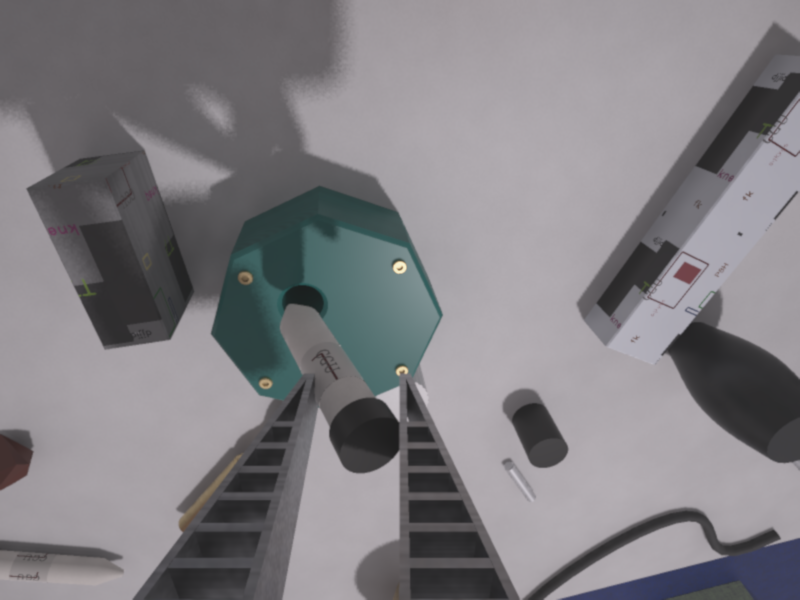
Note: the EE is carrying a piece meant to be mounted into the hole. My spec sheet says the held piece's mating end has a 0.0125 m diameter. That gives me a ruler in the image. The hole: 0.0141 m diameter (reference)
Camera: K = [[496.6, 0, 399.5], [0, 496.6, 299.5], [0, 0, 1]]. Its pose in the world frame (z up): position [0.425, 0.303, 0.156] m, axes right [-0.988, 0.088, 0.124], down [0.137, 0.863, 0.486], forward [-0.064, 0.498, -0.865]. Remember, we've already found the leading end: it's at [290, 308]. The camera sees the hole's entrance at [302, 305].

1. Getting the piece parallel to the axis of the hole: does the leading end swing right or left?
Right
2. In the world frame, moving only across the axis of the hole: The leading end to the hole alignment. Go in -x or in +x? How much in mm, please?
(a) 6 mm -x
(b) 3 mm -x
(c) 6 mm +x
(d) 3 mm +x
b
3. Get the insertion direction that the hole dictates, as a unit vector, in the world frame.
[0.00, 0.00, -1.00]
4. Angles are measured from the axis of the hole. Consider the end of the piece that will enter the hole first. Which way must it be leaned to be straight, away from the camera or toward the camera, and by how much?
Toward the camera, 5°
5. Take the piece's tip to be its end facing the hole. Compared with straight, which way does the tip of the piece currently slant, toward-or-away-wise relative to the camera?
Away from the camera
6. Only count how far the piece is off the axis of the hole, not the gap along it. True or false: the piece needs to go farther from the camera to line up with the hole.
True
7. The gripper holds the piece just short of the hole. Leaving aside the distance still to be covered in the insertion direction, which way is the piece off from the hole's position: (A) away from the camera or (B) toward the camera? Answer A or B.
B
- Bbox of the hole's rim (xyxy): [281, 286, 323, 322]
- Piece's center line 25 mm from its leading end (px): [314, 347]
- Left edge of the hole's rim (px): [281, 303]
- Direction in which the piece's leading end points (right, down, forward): [-0.44, -0.43, 0.79]
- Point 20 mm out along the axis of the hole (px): [299, 337]
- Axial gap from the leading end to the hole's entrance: 8 mm
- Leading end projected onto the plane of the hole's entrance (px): [292, 296]
